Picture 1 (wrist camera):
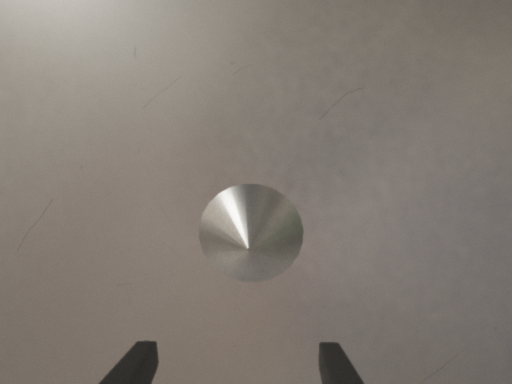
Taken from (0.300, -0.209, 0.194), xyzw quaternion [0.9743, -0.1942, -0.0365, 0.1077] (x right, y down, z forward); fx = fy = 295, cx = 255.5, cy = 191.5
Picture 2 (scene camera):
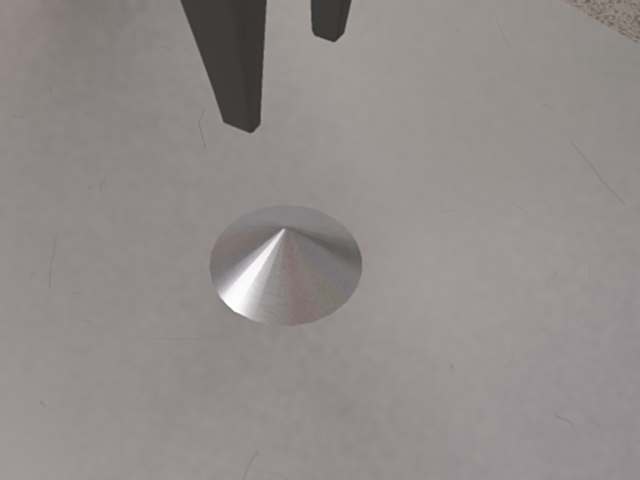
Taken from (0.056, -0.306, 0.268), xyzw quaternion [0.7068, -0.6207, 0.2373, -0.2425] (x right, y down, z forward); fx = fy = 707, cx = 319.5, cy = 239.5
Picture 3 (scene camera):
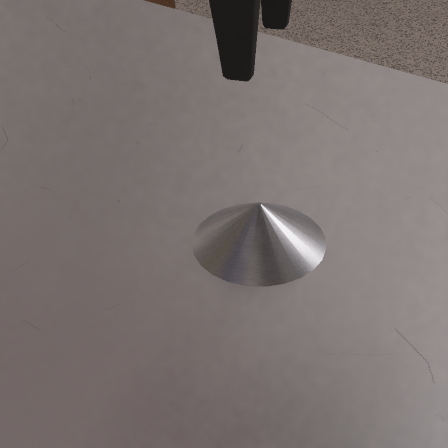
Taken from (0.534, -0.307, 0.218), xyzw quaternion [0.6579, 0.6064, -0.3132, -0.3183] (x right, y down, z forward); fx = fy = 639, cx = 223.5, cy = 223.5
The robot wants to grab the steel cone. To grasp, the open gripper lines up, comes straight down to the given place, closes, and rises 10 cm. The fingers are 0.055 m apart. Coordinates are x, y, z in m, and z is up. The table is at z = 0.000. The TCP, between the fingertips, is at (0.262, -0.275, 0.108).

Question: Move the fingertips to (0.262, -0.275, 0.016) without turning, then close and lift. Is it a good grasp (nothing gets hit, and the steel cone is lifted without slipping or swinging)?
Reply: No

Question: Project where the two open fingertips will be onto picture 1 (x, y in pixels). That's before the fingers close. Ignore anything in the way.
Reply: (206, 244) and (292, 244)

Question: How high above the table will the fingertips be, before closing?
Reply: 0.016 m
